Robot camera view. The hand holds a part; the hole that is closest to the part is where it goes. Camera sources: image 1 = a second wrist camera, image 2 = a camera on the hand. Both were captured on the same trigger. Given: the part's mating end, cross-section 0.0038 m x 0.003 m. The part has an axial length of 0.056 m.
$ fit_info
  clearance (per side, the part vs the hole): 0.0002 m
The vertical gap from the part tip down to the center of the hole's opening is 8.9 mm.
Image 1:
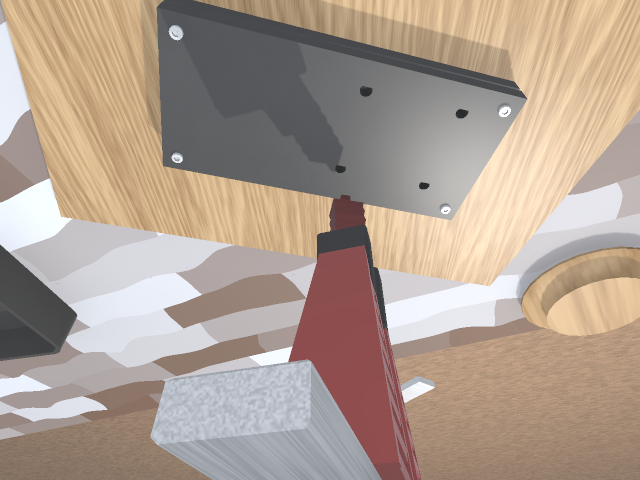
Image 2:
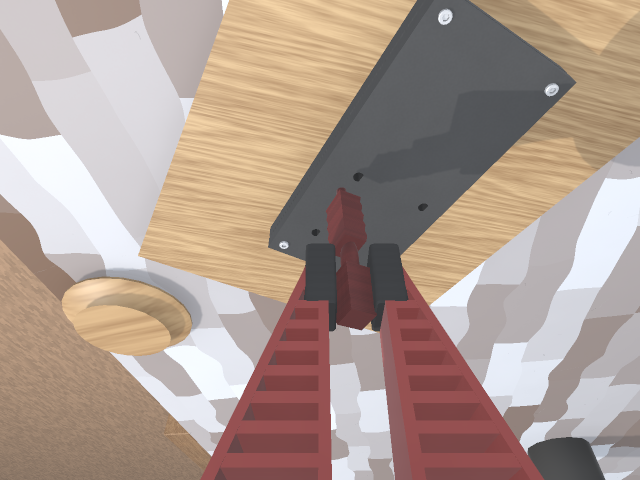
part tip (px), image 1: (345, 197)
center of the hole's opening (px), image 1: (340, 168)
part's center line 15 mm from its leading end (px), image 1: (347, 223)
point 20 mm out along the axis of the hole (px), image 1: (342, 202)
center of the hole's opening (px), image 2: (358, 177)
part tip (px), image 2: (341, 191)
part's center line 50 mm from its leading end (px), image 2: (354, 301)
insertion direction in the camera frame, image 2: [0.00, -0.71, 0.71]
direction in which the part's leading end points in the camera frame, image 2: [-0.04, -0.72, 0.69]
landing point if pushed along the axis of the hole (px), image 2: (340, 176)
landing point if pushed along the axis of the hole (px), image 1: (344, 182)
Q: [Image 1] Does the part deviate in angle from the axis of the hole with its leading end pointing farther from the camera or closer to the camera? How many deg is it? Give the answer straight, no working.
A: farther, 2.3 deg
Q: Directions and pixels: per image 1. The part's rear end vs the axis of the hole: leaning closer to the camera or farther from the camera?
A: closer
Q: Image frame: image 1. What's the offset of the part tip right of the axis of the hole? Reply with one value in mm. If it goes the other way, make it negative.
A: 1.2
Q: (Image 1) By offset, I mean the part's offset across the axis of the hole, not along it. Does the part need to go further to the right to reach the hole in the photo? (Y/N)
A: N
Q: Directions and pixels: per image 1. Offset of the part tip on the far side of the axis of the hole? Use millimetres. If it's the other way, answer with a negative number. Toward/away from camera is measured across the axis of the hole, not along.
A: 6.9
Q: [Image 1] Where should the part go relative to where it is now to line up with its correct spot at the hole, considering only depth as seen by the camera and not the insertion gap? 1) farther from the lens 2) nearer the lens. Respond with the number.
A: 2
